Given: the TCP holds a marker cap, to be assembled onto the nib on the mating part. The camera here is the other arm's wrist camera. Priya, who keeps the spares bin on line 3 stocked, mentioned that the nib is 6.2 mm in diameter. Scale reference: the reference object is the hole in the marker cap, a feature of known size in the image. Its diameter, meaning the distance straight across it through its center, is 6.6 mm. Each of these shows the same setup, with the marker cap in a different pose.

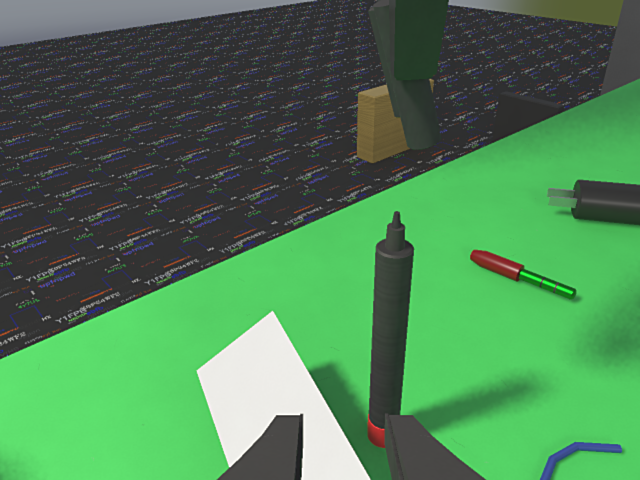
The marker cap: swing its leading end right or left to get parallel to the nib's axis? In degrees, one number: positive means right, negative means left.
-16
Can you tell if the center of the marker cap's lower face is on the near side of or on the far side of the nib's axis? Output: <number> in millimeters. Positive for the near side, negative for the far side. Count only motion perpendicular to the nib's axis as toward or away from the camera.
-7.1
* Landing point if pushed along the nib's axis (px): (419,203)
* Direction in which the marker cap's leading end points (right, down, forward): [0.30, 0.81, 0.51]

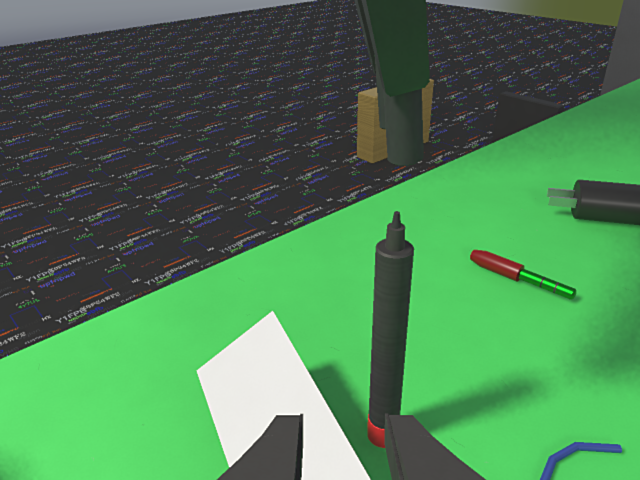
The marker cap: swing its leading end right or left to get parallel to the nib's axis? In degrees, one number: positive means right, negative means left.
-6
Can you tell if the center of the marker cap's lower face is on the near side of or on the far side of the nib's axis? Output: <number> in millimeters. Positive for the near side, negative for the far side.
1.2
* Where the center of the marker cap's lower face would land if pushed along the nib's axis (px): (401,214)
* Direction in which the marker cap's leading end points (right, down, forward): [0.12, 0.84, 0.52]

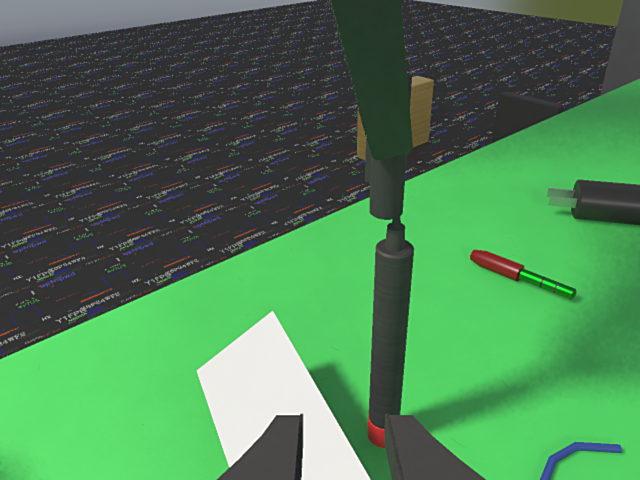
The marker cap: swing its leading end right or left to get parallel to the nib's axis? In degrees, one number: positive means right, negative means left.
0
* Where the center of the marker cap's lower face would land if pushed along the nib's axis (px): (385,212)
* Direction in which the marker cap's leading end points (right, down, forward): [0.02, 0.86, 0.52]

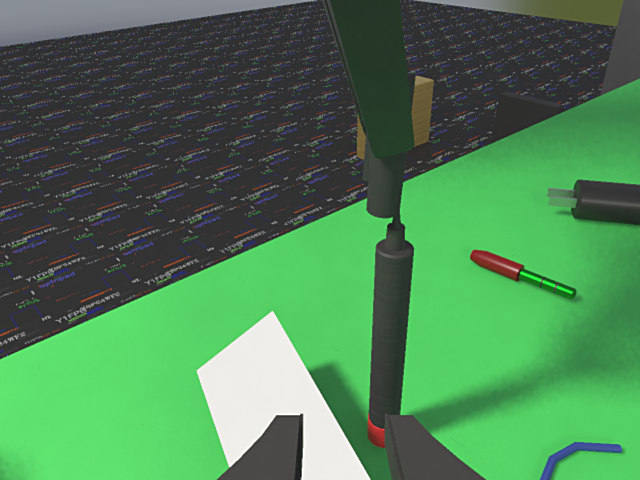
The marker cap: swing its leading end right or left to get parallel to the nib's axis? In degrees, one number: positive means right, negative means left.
3
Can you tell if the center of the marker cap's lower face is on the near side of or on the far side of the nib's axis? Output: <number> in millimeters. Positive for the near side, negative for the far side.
0.8
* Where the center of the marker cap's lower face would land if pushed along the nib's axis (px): (382,213)
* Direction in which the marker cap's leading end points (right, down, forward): [-0.03, 0.86, 0.51]

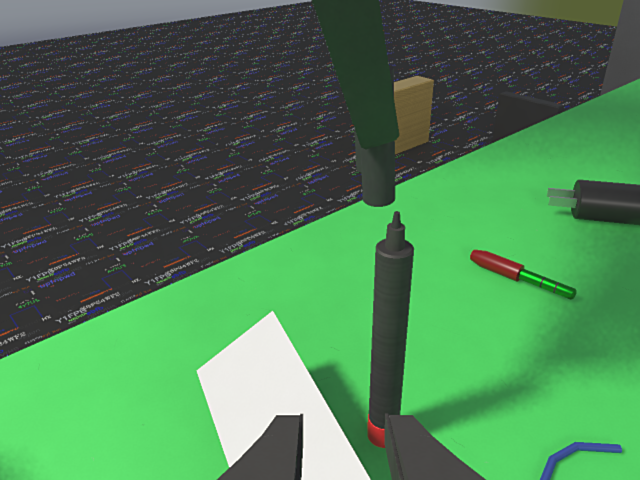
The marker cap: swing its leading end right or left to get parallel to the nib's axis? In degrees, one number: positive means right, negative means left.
-4
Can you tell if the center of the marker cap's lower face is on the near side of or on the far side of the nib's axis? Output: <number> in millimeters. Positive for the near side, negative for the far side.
-6.1
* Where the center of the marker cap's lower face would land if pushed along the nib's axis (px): (378,202)
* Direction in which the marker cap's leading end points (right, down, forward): [0.08, 0.85, 0.52]

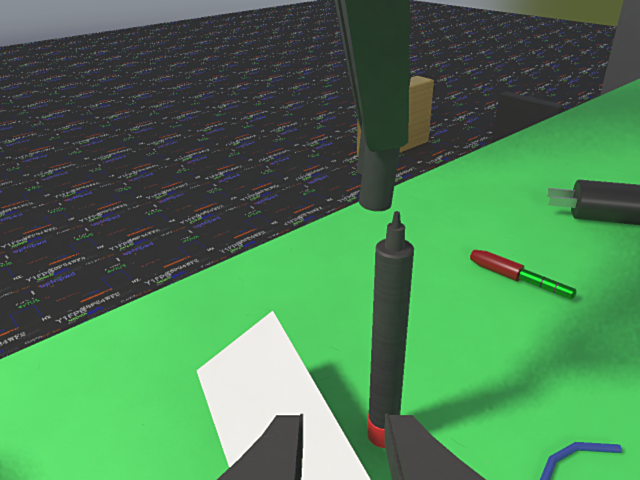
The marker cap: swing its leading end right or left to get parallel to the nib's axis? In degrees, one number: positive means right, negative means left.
5
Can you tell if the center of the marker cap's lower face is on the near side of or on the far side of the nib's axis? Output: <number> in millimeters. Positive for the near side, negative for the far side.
-3.8
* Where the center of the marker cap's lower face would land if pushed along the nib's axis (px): (375,205)
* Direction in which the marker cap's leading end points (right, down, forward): [-0.07, 0.85, 0.52]

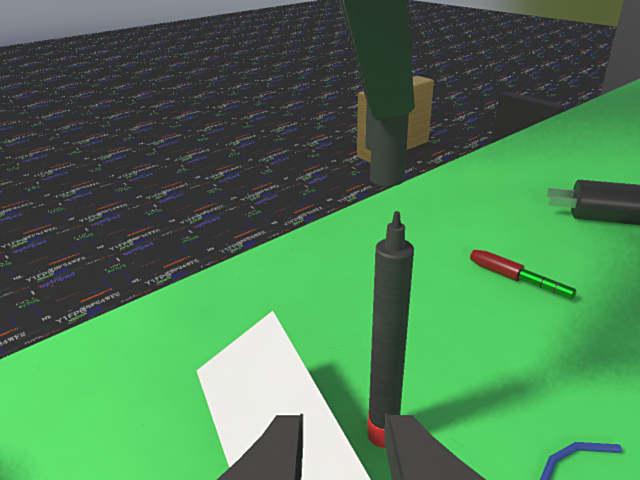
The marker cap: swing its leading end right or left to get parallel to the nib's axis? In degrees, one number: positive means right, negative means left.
0
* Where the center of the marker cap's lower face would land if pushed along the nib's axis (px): (385,212)
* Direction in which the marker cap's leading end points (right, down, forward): [0.02, 0.87, 0.49]

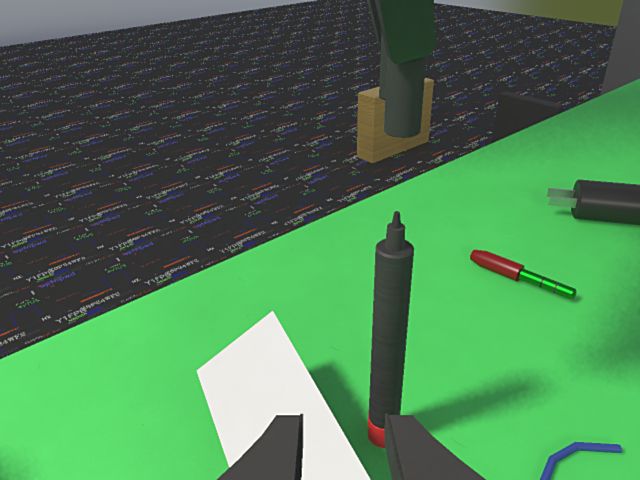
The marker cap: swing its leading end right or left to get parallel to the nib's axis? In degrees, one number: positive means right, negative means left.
0
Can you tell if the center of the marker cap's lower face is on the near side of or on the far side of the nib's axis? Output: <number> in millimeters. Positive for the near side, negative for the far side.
0.0
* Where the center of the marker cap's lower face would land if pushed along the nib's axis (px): (397,212)
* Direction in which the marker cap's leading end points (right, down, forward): [0.02, 0.86, 0.52]
